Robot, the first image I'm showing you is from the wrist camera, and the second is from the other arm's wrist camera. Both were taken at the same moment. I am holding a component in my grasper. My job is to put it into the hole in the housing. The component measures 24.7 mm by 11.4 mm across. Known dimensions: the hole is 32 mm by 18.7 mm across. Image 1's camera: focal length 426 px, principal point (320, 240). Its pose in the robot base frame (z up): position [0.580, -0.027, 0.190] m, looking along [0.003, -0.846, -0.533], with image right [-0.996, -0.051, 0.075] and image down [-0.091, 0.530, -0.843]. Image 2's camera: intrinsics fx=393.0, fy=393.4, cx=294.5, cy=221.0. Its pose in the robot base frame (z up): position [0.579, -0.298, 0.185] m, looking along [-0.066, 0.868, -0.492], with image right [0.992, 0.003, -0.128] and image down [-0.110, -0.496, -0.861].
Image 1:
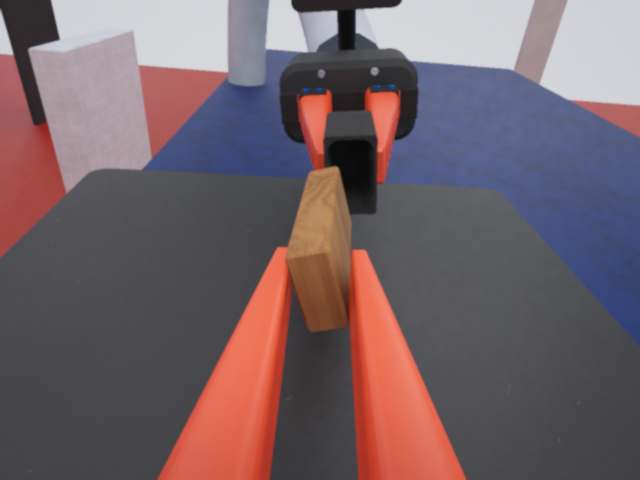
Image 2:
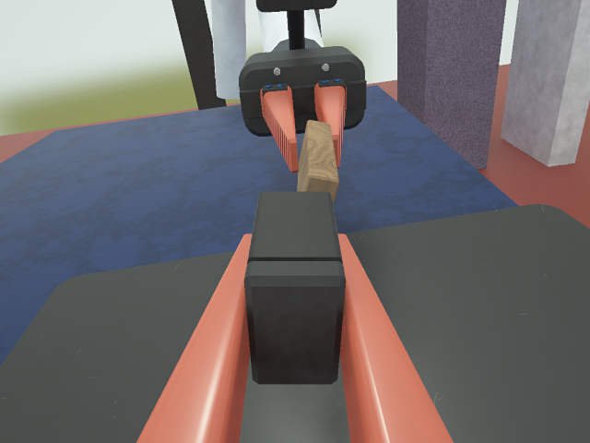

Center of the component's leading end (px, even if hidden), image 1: (330, 199)
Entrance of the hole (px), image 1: (350, 177)
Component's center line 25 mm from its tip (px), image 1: (326, 229)
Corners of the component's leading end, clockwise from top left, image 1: (309, 172), (336, 167), (349, 223), (324, 228)
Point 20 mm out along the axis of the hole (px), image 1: (351, 197)
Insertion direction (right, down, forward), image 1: [0.05, -0.51, 0.86]
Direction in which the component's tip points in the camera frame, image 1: [0.07, -0.48, 0.87]
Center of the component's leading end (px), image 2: (316, 207)
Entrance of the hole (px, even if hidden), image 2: (294, 240)
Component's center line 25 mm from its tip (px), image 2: (315, 177)
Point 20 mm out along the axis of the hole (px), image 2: (294, 209)
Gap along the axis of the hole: 21 mm
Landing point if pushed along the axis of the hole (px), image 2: (319, 240)
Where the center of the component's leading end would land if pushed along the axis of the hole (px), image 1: (331, 177)

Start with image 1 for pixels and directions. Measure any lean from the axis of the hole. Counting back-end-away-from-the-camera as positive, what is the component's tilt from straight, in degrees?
-2 degrees

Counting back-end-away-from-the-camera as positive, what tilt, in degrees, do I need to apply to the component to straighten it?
2 degrees

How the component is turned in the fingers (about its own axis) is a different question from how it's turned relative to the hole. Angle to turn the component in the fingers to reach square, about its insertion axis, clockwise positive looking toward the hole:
+15°

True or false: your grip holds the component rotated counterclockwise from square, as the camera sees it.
True

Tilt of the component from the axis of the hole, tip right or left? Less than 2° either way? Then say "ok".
ok

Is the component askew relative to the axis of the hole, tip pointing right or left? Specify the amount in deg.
Right, 1°

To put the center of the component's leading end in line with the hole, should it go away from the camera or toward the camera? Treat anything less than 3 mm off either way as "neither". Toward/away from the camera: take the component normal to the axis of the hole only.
neither

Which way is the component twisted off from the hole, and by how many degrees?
Counterclockwise, 11°

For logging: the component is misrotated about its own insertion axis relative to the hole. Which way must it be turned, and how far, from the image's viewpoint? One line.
clockwise 11 degrees

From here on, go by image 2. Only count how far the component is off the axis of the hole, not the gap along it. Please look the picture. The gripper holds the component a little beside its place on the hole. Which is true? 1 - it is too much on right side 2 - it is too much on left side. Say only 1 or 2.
1

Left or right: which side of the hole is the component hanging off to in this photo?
right

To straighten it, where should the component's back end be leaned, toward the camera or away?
It should be leaned away from the camera.
